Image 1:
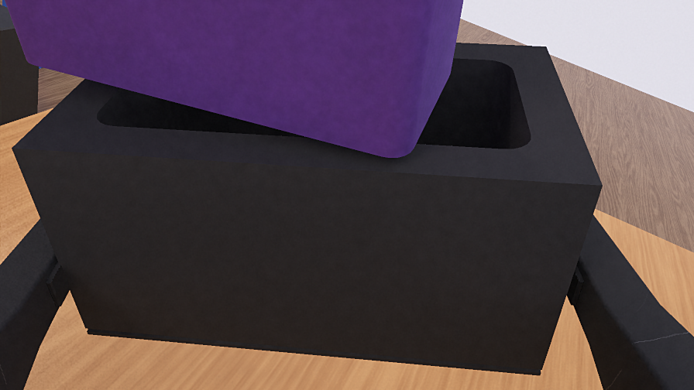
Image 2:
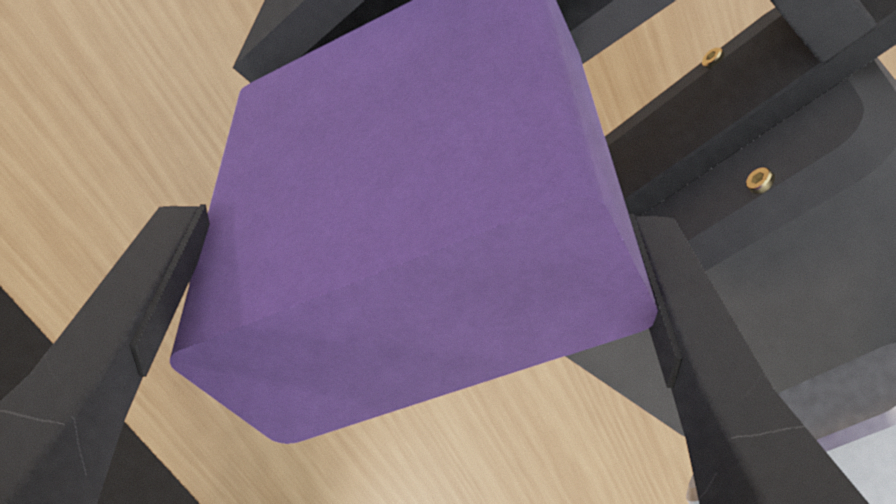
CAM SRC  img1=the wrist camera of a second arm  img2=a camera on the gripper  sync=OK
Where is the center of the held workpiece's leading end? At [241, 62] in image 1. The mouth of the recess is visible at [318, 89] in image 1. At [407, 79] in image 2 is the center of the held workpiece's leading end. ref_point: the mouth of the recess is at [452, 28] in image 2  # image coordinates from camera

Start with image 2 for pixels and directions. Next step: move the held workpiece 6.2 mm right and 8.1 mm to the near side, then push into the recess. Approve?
Not yet. Tilt the held workpiece's back end 5° left, pivoting on its leading end. Roll it 14° counterclockwise, as seen from its back end. Then make that move, and slide it straight in.

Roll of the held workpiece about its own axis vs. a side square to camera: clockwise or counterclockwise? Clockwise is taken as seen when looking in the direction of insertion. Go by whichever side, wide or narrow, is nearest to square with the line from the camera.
counterclockwise

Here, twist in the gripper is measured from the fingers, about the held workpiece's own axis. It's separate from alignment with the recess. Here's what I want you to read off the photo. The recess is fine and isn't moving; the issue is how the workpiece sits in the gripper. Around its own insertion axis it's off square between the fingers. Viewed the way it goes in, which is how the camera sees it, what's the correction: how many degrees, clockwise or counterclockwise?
28 degrees clockwise
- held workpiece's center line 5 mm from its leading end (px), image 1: [238, 27]
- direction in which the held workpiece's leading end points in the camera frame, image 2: [-0.04, -0.72, 0.69]
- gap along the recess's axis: 3.8 mm
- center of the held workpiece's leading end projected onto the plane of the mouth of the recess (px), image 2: [409, 67]
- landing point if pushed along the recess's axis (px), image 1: [244, 88]

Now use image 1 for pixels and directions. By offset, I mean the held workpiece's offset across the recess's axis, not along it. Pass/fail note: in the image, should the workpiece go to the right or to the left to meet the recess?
To the right

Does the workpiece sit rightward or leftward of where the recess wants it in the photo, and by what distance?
Leftward, 10.1 mm
